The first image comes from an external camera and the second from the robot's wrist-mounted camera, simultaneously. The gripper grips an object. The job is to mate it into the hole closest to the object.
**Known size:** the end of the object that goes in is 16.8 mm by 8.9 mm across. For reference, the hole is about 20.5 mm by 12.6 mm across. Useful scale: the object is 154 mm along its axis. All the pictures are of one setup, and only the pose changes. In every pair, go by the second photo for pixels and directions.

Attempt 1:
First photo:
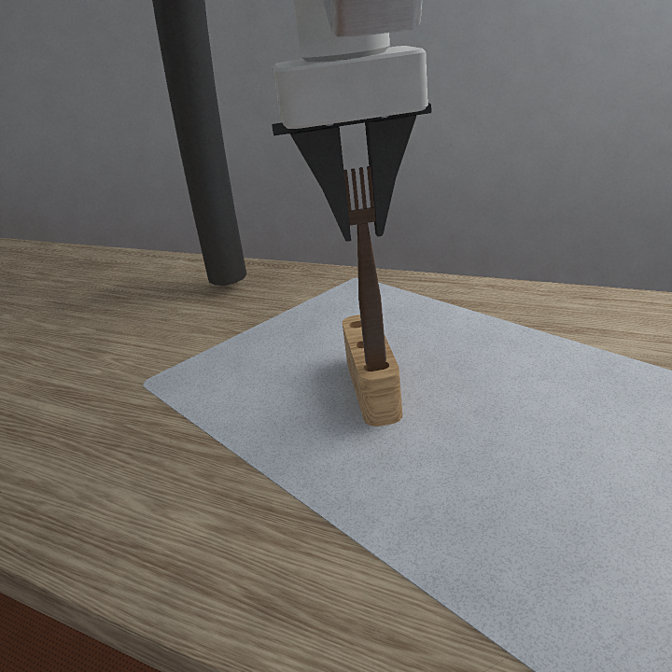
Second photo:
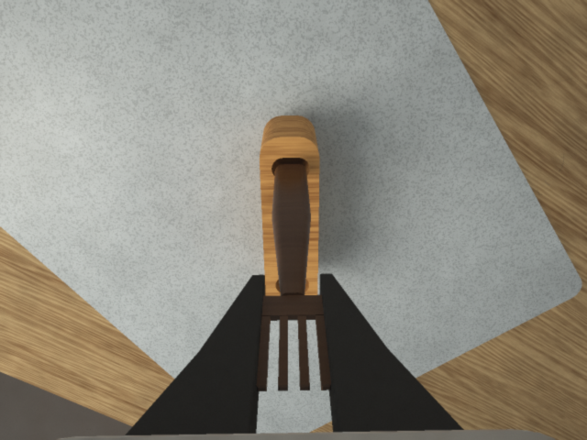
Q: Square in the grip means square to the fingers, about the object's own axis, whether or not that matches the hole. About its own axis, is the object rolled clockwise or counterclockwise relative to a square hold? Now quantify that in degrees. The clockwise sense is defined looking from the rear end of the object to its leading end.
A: 0.0°
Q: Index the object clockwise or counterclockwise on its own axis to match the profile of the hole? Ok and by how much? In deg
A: 0.0°
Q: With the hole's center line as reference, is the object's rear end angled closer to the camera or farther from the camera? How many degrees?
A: 0.0°
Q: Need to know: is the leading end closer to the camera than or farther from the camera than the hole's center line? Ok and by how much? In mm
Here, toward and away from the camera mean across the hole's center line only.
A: 0.0 mm
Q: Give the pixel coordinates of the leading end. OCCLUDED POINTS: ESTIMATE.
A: x=290, y=169
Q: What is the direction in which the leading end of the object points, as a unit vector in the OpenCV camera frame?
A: [-0.01, -0.45, 0.89]
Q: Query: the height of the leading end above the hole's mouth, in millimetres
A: 0.9 mm

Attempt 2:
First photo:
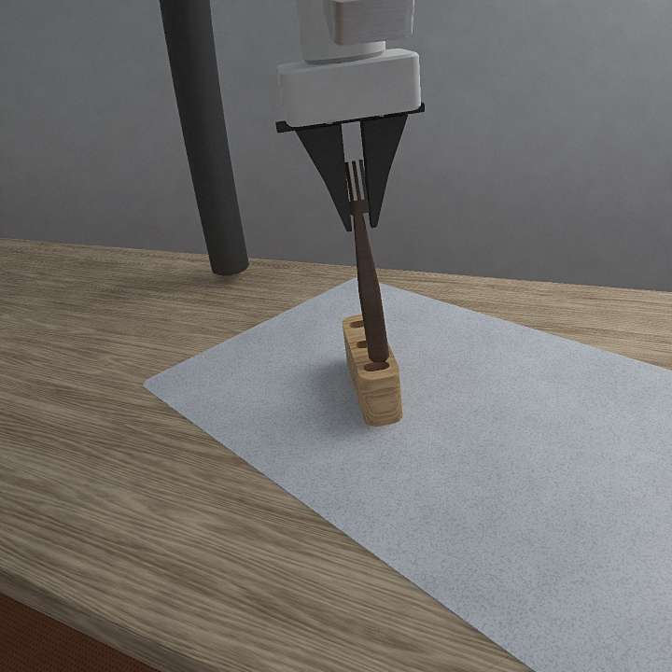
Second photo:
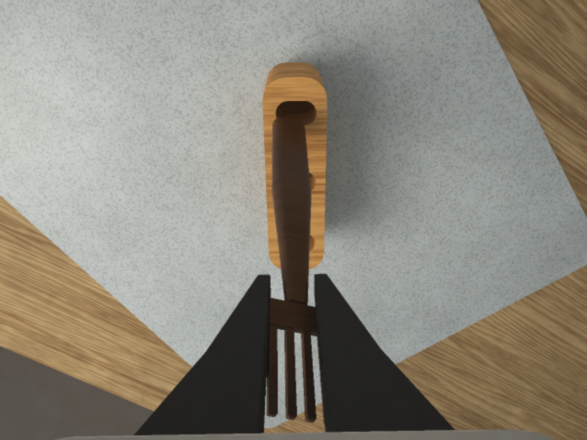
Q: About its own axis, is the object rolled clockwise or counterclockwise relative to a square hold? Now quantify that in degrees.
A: clockwise, 20.3°
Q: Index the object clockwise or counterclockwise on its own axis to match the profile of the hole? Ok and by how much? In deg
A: counterclockwise, 20.2°
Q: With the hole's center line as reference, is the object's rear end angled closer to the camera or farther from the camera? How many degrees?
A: farther, 13.8°
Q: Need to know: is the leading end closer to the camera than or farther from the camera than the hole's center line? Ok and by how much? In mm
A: farther, 4.7 mm
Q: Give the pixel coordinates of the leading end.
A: x=288, y=123
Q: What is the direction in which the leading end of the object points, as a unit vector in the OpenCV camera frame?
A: [-0.03, -0.66, 0.75]
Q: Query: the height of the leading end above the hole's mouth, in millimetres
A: 1.0 mm
